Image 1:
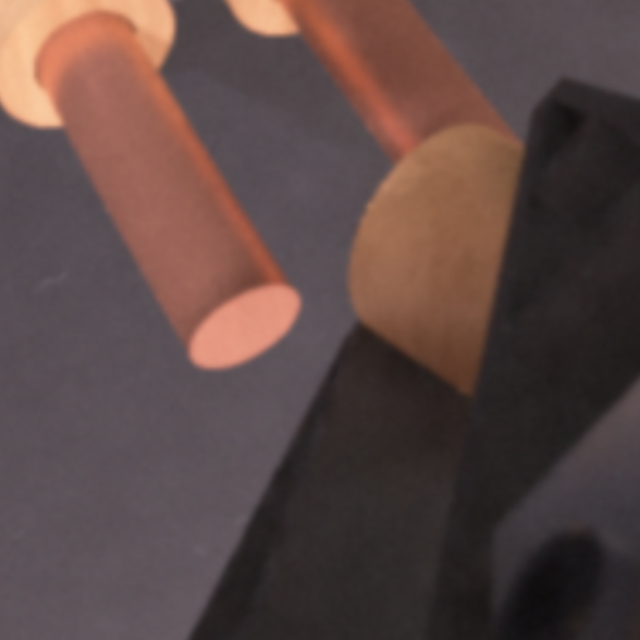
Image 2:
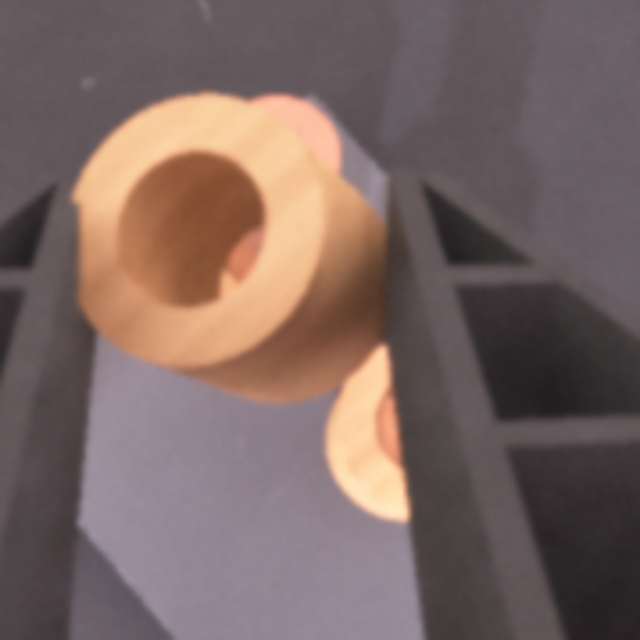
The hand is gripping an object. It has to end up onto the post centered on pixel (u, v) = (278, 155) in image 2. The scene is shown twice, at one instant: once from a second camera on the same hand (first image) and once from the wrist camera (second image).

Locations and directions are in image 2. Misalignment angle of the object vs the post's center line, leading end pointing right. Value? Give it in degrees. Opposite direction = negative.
20

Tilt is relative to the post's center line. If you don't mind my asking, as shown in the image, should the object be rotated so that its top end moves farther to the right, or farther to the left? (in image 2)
Its top end should move 20° farther to the right.

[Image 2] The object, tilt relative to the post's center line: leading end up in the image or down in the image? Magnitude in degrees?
Down, 1°

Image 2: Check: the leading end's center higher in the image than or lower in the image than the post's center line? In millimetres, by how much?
Lower, 12.2 mm

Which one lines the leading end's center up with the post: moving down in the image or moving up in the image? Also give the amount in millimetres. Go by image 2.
Up, 12.2 mm
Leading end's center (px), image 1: (431, 229)
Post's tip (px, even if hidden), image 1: (496, 205)
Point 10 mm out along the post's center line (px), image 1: (558, 284)
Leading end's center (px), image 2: (285, 286)
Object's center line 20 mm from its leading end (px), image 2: (192, 229)
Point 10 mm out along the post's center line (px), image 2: (281, 120)
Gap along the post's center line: 3.5 mm
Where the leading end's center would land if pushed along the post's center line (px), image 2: (283, 294)
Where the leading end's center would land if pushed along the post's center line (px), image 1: (410, 200)

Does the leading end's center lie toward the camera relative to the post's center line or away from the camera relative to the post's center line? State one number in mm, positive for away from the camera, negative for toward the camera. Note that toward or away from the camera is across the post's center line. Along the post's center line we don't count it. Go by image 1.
-10.8

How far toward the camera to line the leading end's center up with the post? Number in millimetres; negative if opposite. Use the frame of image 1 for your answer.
-10.8
